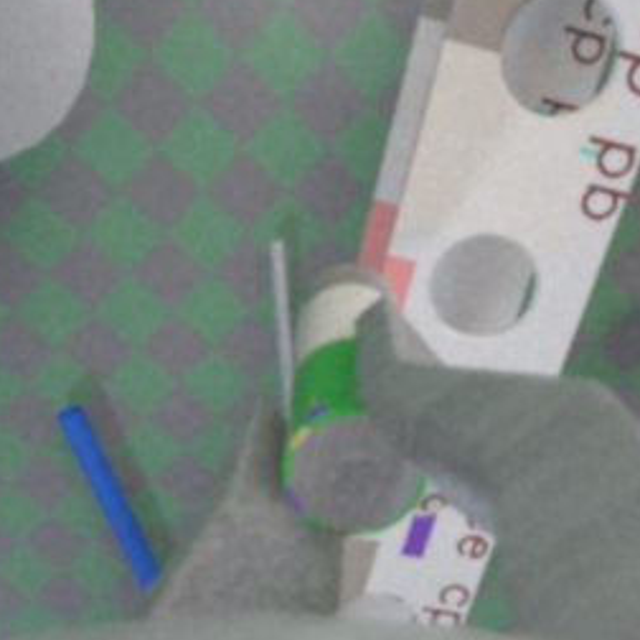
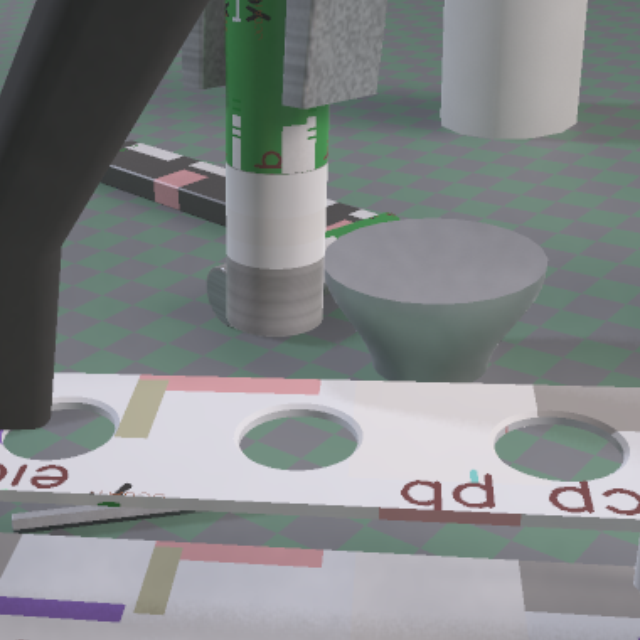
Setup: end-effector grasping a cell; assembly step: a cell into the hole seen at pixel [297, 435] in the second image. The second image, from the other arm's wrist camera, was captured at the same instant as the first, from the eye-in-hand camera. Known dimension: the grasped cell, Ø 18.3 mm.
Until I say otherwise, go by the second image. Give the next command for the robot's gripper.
Swing the cell's back end 2.5 deg to the left and 2.1 deg toward the viewer, pivoting on its tip. Move the cell 3.6 mm to the right and 26.8 mm toward the viewer. Then slide it straight in.
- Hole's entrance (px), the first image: (484, 289)
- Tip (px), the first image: (348, 310)
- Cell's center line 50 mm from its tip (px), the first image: (353, 425)
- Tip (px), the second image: (274, 318)
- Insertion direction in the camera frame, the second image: [0.07, 0.89, 0.45]
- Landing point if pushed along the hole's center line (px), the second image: (275, 363)
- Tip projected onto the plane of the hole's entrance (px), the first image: (346, 292)
